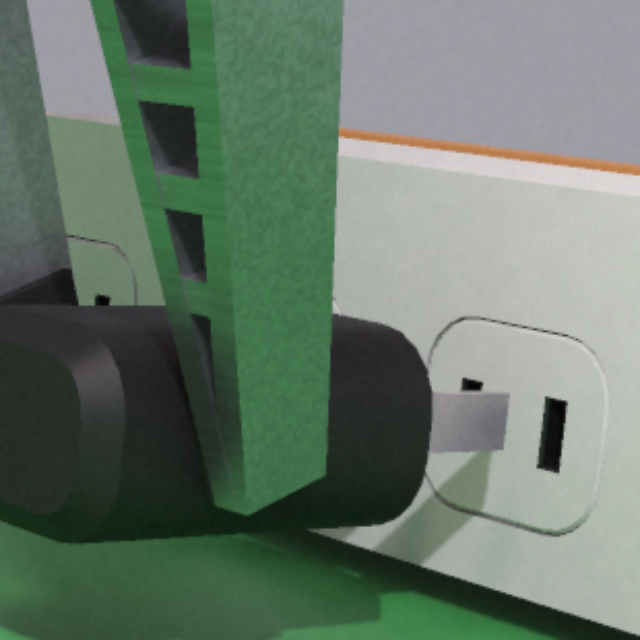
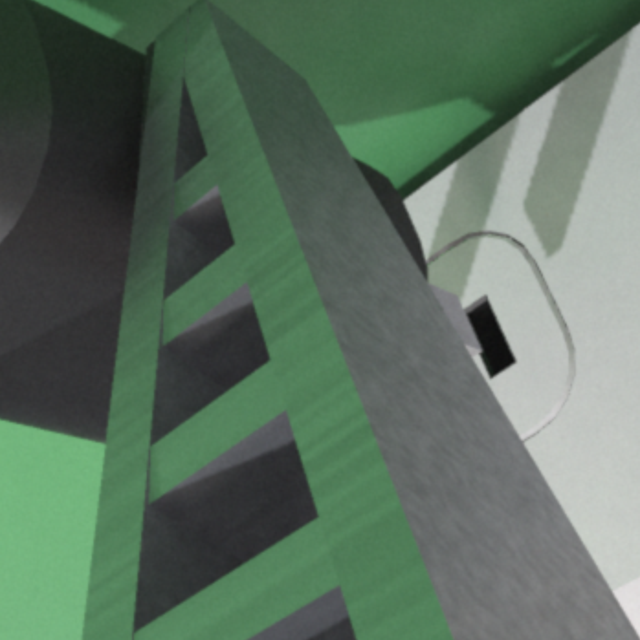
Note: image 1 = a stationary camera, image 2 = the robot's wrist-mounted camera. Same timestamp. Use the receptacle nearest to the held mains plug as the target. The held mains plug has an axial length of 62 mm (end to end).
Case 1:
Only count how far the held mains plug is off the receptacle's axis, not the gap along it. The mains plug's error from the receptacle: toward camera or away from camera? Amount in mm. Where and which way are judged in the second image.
Toward camera, 1.9 mm.
